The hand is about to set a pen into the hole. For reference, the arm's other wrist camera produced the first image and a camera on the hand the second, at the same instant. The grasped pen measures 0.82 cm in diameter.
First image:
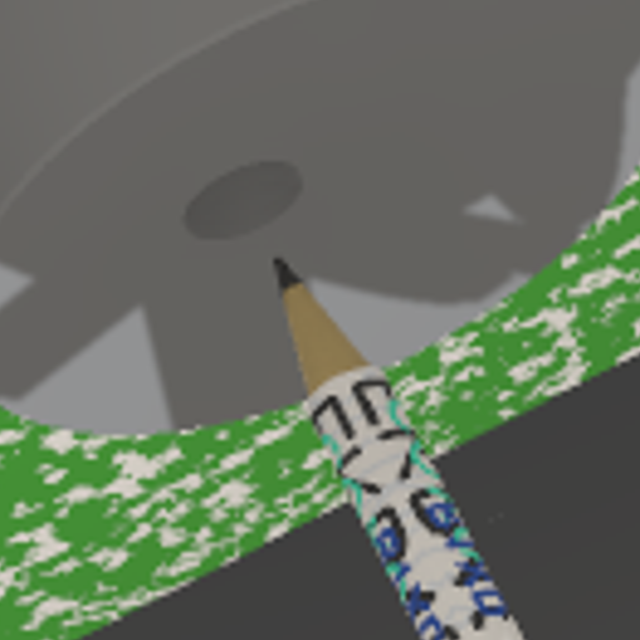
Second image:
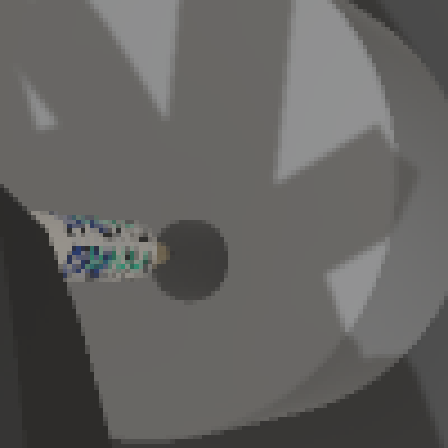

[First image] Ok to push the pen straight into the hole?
Yes. It's lined up and straight, so slide it straight in.
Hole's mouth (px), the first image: (244, 201)
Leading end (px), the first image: (277, 259)
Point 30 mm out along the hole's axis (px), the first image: (373, 458)
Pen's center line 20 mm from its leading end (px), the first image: (365, 430)
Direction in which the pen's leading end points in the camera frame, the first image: [-0.47, -0.84, 0.28]
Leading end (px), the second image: (170, 254)
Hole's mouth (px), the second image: (189, 260)
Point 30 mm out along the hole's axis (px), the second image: (110, 254)
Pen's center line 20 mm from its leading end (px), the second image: (115, 250)
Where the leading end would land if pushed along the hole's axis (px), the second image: (187, 255)
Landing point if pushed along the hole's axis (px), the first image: (248, 203)
